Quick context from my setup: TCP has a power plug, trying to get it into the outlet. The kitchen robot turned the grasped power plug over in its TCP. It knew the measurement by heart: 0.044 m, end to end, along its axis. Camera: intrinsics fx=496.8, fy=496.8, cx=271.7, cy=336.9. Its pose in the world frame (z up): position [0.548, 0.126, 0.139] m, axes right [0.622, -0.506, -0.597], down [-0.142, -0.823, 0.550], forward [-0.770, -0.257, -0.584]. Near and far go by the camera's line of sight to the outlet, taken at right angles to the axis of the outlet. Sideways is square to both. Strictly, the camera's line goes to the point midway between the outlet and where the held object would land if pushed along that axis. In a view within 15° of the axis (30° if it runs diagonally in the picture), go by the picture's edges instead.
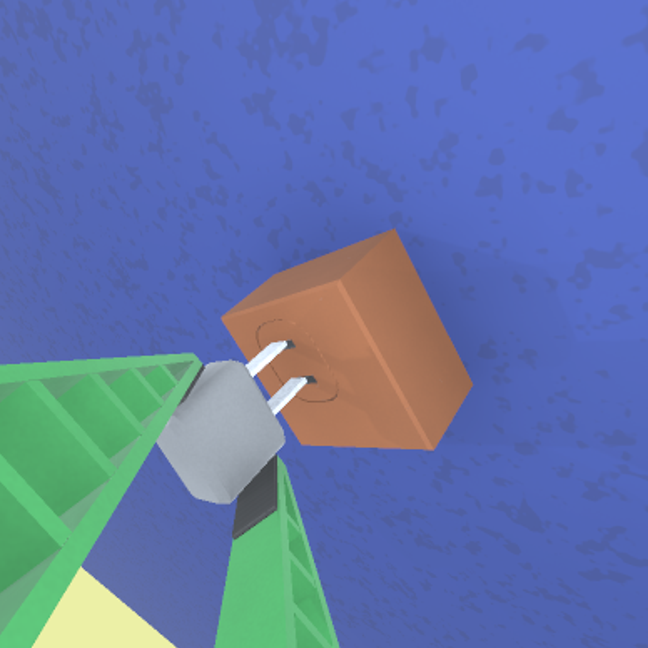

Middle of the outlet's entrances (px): (296, 362)
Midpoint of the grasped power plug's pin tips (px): (290, 361)
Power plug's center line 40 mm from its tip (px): (194, 452)
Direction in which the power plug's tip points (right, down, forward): [0.61, -0.53, 0.59]
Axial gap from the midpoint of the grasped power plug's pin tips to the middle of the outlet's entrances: 1.7 mm
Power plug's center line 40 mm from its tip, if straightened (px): (196, 455)
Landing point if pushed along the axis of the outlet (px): (293, 358)
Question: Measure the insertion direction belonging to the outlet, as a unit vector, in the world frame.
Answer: [0.00, 0.00, -1.00]
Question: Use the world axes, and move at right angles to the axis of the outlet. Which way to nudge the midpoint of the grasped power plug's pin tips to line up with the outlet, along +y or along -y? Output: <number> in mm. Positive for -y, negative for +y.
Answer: 1.7
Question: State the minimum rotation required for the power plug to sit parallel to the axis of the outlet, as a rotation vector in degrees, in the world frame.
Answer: [1, 0, 0]
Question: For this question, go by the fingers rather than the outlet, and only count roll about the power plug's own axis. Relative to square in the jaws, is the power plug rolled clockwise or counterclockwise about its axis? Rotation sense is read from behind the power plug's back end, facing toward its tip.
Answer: Clockwise
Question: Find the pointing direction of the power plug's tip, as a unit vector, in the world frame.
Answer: [0.00, -0.02, -1.00]
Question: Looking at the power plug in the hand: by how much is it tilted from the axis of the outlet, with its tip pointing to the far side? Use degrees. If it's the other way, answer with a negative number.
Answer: 1
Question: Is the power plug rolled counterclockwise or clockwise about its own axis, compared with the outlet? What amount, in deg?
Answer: Clockwise, 2°
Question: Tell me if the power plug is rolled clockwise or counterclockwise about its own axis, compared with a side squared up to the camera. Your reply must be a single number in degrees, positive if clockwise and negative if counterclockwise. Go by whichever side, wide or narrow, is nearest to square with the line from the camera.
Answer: 24
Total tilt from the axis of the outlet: 1°
